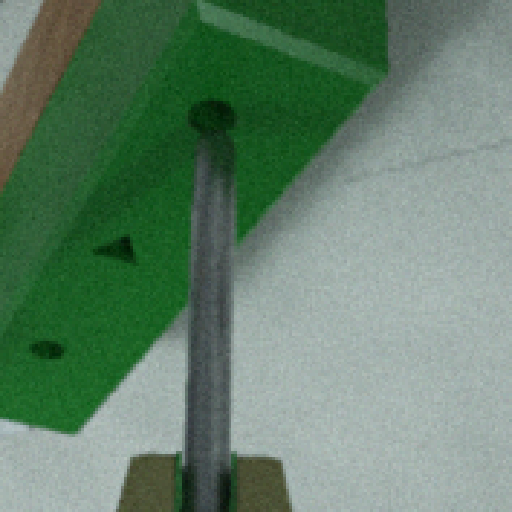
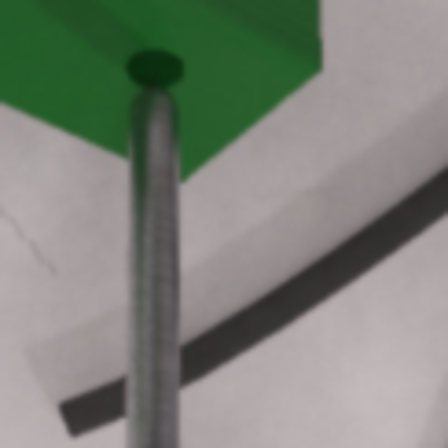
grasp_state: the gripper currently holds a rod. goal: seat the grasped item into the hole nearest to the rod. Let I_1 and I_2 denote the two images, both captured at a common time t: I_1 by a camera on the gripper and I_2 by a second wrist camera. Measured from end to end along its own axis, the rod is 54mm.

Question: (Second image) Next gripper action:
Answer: It's lined up and straight, so slide it straight in.

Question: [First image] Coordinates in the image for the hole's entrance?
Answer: (212, 118)

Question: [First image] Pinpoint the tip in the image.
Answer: (215, 134)

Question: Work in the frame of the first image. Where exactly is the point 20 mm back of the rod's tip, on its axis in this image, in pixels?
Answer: (211, 282)

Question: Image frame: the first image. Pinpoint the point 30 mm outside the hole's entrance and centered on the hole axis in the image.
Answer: (206, 344)

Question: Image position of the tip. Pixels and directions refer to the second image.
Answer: (154, 92)

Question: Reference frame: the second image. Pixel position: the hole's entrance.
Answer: (154, 70)

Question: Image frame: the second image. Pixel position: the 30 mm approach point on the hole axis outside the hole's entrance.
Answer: (151, 335)

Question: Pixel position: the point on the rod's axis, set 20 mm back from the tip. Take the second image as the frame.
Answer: (153, 266)

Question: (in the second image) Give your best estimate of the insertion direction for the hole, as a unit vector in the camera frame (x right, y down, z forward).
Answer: [0.00, -0.93, 0.36]

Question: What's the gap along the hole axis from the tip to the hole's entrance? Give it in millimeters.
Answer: 2.3 mm

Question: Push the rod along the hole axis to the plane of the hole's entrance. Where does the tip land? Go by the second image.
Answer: (154, 73)

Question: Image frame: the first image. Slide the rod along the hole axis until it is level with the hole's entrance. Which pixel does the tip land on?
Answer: (215, 118)

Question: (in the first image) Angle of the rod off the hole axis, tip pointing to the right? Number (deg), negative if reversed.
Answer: 0
